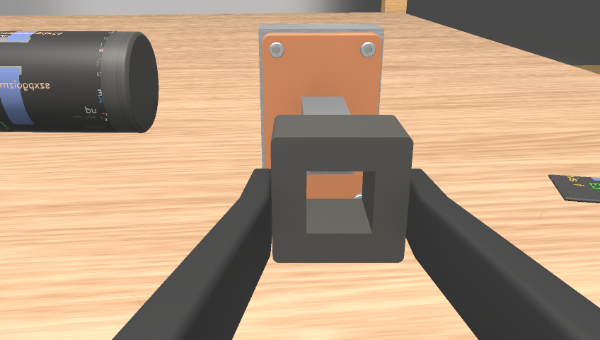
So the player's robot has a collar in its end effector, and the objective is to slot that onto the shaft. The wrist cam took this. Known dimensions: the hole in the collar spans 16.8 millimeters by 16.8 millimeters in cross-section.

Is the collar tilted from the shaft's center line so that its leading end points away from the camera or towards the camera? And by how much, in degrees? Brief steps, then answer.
If it were straight, the collar would be seen about 23° from end-on
It's seen about 21° from end-on
Its tail end leans 23 - 21 = 2° towards the camera, so its leading end points away from the camera
Final answer: 2 degrees away
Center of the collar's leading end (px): (334, 171)
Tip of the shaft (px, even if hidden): (330, 153)
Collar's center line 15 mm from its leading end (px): (337, 192)
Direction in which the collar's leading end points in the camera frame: [0.00, -0.35, 0.94]
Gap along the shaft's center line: 15.1 mm
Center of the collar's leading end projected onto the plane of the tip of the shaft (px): (329, 153)
